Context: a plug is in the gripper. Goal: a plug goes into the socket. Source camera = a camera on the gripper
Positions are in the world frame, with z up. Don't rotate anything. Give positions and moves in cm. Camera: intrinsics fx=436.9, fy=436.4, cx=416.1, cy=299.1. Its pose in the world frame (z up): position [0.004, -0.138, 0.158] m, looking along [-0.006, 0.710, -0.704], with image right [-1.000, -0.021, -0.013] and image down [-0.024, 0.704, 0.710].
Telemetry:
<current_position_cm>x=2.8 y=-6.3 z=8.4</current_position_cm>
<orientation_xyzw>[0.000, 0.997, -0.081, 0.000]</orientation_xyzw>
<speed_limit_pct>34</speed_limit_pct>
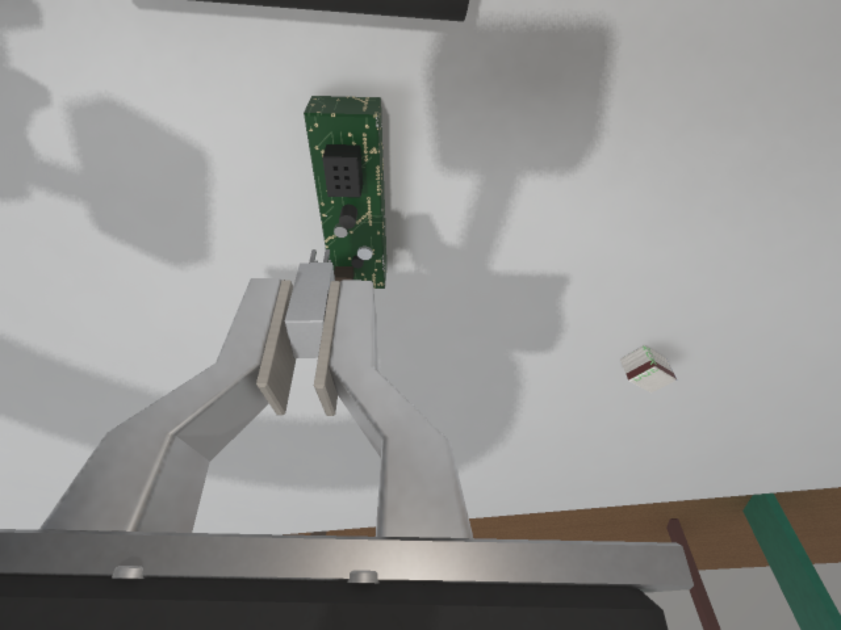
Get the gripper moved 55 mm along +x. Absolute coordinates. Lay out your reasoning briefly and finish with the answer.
Now at x=2.8 y=-6.3 z=8.4
Move by x=5.5 y=0.0 z=0.0
x: 2.8 + 5.5 = 8.3
y: -6.3 + 0.0 = -6.3
z: 8.4 + 0.0 = 8.4
So: x=8.3 y=-6.3 z=8.4
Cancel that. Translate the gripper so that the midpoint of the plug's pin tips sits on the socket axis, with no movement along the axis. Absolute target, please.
x=2.8 y=-6.4 z=8.4
